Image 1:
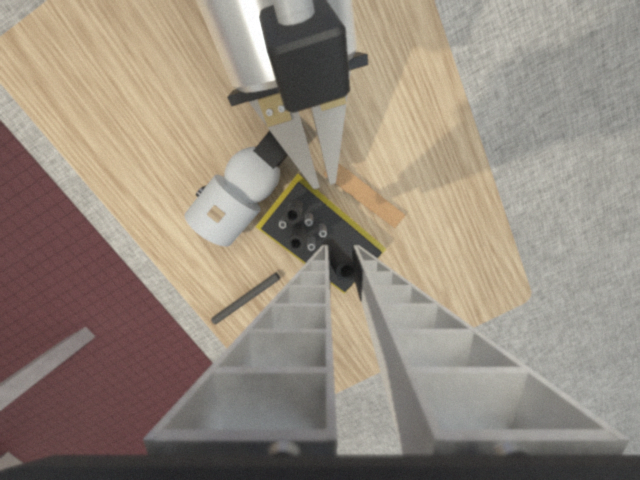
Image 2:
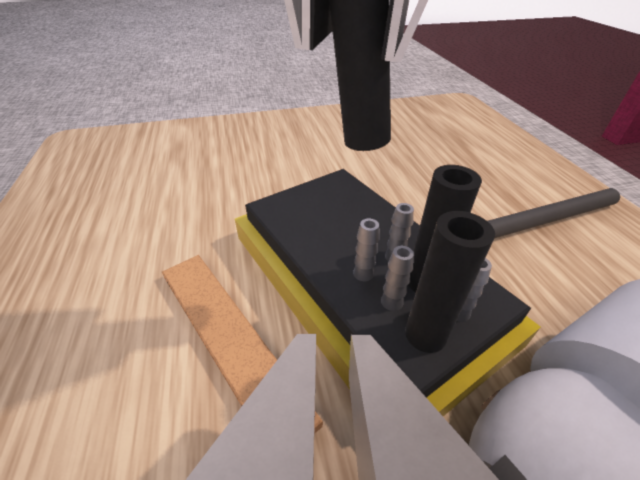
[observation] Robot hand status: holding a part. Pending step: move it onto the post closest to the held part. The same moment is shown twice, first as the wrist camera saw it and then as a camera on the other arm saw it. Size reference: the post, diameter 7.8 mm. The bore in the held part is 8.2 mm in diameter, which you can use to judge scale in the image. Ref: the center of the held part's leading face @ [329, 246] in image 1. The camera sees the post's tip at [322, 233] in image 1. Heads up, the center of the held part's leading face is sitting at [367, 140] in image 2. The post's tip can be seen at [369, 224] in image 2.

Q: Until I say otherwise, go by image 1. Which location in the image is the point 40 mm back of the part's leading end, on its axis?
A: [344, 267]
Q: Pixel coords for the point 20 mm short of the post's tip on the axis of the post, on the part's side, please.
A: [324, 240]
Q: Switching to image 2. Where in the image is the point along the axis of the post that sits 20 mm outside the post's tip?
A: [376, 172]
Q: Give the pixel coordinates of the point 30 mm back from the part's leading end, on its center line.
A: [359, 17]
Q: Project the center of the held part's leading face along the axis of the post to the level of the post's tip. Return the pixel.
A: [359, 218]
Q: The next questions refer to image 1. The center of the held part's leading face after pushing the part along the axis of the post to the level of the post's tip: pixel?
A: [327, 236]
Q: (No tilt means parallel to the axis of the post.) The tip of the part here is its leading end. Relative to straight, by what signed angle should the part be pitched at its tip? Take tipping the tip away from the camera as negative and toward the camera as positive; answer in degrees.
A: -2.2°
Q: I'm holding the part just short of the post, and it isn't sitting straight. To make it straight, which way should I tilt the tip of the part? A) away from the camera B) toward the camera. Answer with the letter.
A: A
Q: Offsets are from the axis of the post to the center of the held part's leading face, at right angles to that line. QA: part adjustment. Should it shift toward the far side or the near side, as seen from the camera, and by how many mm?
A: Near side, 3 mm
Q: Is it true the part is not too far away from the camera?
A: No
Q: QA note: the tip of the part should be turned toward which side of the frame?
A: Right
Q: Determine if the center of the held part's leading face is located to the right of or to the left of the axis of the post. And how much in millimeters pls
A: Right, 3 mm
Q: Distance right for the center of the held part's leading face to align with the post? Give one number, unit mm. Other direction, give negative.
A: -3
